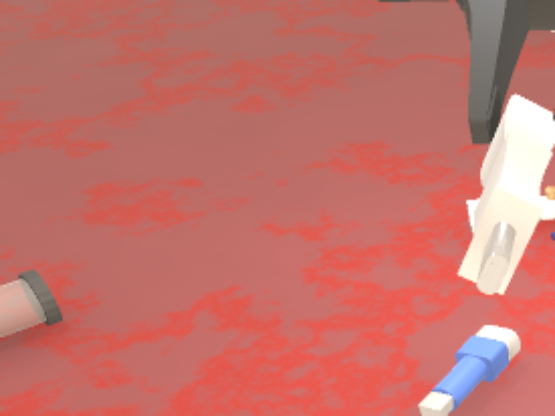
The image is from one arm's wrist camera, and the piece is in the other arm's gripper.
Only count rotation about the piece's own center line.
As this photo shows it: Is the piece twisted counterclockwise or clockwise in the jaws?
Clockwise

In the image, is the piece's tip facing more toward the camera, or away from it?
Toward
